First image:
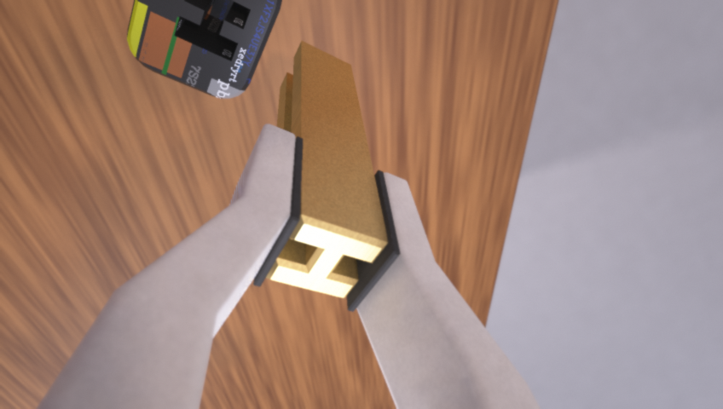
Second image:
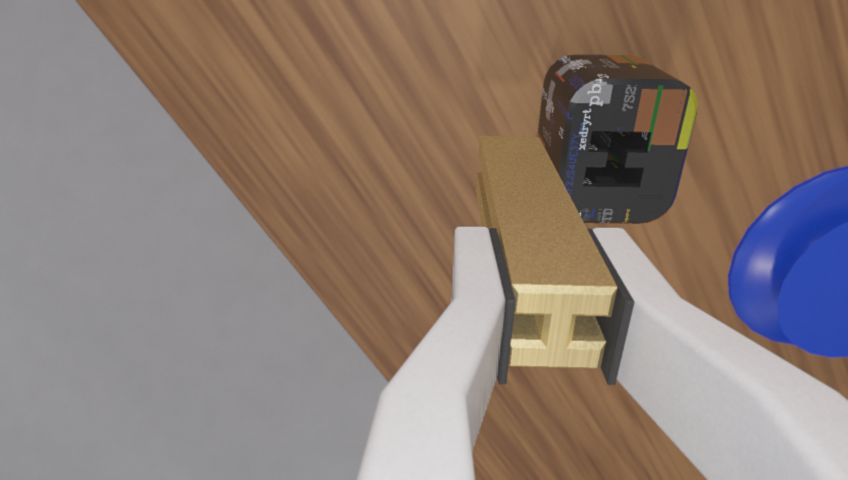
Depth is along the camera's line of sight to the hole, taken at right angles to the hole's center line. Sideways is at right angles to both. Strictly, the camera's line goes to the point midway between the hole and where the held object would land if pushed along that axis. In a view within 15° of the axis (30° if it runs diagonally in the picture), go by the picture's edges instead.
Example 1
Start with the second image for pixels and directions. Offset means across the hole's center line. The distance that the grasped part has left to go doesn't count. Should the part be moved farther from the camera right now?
Yes

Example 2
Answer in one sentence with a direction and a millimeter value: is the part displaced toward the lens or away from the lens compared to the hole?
It is displaced 23.4 mm toward the lens.

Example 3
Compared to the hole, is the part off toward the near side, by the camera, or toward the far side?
Toward the near side, 23.4 mm.

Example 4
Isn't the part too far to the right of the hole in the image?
No

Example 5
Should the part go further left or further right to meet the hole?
right
